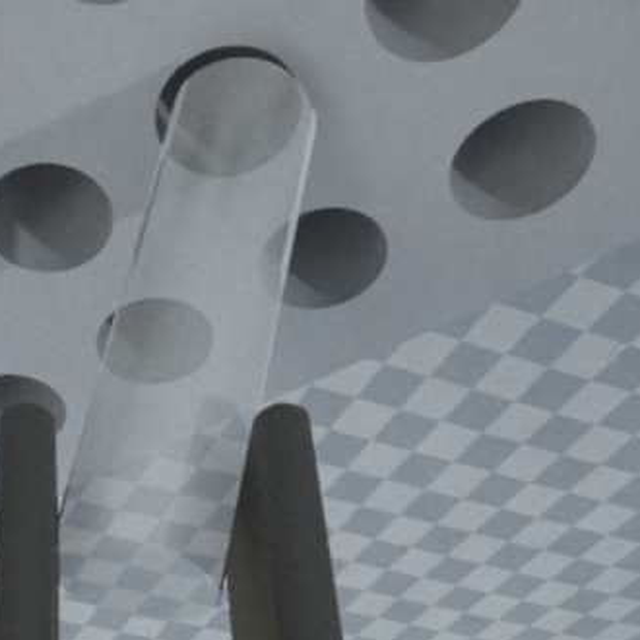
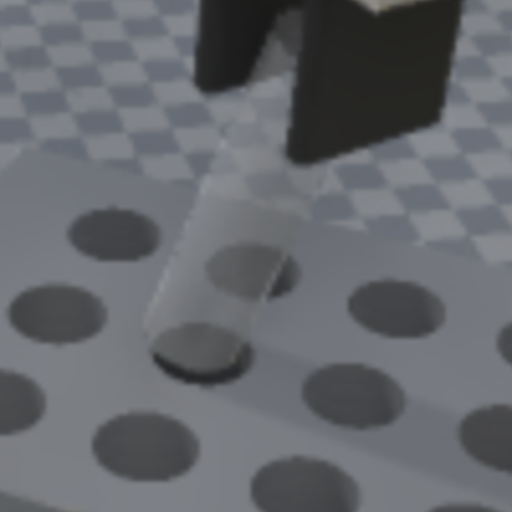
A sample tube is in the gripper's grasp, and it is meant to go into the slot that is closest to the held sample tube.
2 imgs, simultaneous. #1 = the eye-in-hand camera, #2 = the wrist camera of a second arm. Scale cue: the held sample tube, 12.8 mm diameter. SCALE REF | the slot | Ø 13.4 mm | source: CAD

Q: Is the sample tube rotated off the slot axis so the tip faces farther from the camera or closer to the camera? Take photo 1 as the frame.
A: Closer

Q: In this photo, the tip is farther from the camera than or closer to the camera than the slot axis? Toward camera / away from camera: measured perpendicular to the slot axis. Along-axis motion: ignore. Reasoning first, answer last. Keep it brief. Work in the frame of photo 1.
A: Photo 1: tip at (245, 113), slot at (227, 114)
Photo 2: tip at (189, 340), slot at (202, 353)
Let g be the gap along the axis, d the offset away from photo 1's camera, and s the offset to the right in photo 1
s ≈ 1.6 mm
In photo 1 it looks 0.1 mm out along the axis: 0.56 g + 0.83 d - 0.01 s = 0.1
In photo 2 it looks 1.5 mm out along the axis: 0.8 g + 0.48 d + 0.37 s = 1.5
Solving: g = 1.8 mm, d = -1.1 mm
Answer: Closer

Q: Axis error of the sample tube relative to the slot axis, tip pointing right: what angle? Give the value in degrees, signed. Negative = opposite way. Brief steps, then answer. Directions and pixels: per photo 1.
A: Tip at (245, 113)
30 mm back along its center line: (180, 382)
If it were straight, that would be at (279, 351)
The difference has a component of 103.9 px left
At about 13.24 px/mm, that's 103.9 / 13.24 = 7.8 mm
Its back end leans asin(7.8 / 30) = 15° that way, so its tip points right
Answer: 15

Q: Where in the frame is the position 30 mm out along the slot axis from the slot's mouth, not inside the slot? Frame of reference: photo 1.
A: (257, 348)

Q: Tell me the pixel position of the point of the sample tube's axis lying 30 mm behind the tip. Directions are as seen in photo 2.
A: (271, 164)

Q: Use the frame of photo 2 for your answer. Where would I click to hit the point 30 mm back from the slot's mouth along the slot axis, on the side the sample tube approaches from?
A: (221, 153)

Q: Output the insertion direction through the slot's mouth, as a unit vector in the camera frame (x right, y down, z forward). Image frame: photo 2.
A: [-0.04, 0.72, 0.69]

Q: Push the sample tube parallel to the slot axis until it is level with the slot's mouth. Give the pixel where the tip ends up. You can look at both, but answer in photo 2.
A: (188, 351)

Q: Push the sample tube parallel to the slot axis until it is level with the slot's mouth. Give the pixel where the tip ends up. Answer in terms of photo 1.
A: (244, 101)
